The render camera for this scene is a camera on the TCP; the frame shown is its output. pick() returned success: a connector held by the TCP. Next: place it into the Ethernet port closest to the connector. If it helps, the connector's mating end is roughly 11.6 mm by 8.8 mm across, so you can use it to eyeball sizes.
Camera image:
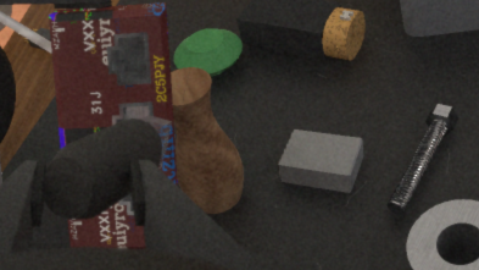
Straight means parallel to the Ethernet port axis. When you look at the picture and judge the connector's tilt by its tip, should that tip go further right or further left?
The tip should go further left.
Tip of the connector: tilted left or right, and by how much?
Right by 19°
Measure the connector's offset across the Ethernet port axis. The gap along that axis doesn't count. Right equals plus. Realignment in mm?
-5.5 mm
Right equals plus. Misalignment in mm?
5.5 mm
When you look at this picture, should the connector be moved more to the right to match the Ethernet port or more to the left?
left
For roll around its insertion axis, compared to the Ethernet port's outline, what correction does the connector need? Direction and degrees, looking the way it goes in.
Counterclockwise 15°
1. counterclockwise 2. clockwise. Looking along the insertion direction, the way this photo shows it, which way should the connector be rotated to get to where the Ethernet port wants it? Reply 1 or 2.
1
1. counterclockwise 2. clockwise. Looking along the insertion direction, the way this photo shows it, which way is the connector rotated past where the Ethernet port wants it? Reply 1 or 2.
2
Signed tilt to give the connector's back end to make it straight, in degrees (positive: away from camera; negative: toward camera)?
+3°
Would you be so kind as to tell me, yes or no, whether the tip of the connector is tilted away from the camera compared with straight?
Yes
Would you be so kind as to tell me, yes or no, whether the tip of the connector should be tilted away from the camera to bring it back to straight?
No
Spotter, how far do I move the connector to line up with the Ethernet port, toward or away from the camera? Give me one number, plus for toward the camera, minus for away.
-0.6 mm
